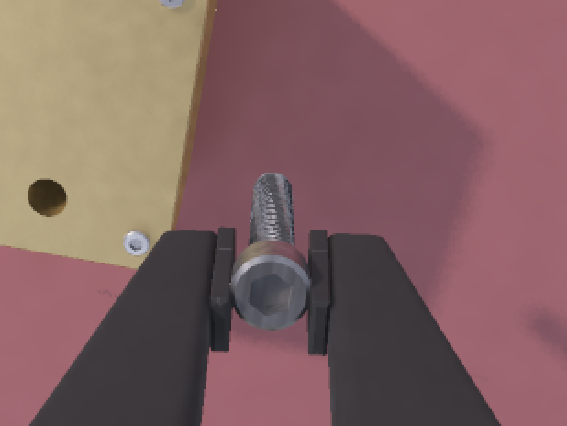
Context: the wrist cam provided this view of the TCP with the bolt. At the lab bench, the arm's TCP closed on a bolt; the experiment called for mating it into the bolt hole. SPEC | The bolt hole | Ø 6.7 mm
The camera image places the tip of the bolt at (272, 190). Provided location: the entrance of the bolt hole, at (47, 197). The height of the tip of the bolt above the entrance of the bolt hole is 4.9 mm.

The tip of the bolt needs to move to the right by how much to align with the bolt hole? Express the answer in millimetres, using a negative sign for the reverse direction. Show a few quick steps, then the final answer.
Leading end at (272, 190), bolt hole at (47, 197)
Gap along the axis ≈ 4.9 mm
Pushed straight in, it lands at (272, 177)
Its miss has a component of 211.5 px to the right
Scale that way ≈ 6.24 px/mm
Offset = 211.5 / 6.24 = 33.9 mm
Answer: -33.9
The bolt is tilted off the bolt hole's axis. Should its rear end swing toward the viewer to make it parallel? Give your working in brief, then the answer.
If it were straight, the bolt would be seen about 23° from end-on
It's seen about 16° from end-on
Its rear end leans 23 - 16 = 7° toward the viewer, so its leading end points away from the viewer
Answer: no
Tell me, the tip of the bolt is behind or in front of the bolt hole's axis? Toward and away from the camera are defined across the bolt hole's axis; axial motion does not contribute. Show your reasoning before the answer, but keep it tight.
Leading end at (272, 190), bolt hole at (47, 197)
Gap along the axis ≈ 4.9 mm
Pushed straight in, it lands at (272, 177)
Its miss has a component of 82.3 px toward the viewer
Scale that way ≈ 5.76 px/mm
Offset = 82.3 / 5.76 = 14.3 mm
Answer: in front
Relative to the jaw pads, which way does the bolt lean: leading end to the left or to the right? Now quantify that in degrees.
0°
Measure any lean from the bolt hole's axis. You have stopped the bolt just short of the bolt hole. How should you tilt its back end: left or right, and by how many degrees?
Right, 2°
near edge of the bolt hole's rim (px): (51, 179)
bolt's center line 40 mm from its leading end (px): (270, 286)
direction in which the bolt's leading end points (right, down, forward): [0.11, -0.40, 0.91]
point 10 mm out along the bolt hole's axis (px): (33, 223)
